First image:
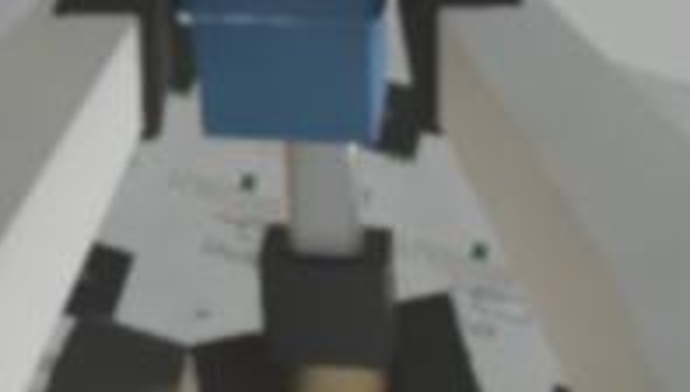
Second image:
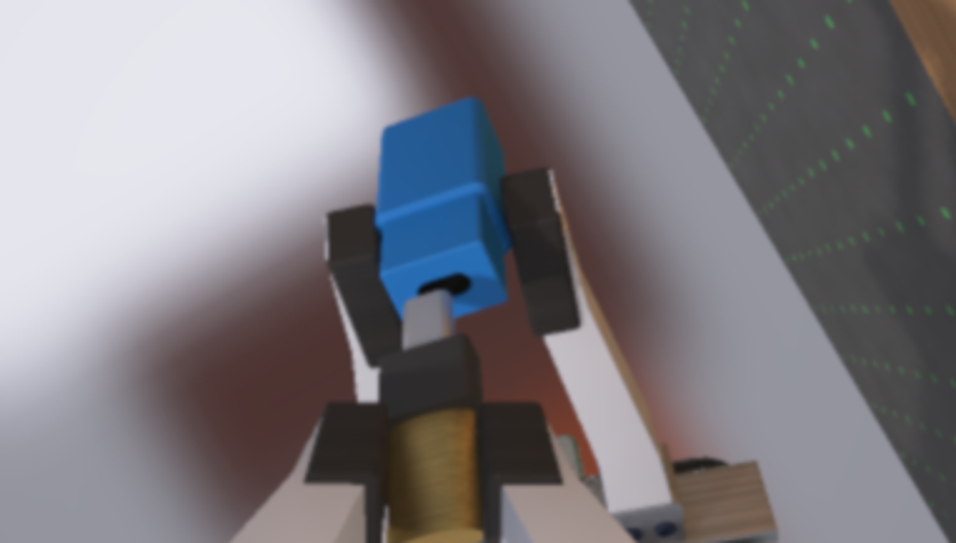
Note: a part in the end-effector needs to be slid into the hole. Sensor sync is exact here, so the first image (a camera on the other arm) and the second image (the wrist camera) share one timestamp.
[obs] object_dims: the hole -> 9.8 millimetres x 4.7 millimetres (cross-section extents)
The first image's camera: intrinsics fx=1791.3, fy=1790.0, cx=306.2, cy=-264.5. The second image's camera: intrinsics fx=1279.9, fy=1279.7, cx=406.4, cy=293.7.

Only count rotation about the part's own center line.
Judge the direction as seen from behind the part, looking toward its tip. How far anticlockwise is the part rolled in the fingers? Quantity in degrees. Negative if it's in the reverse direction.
21.0
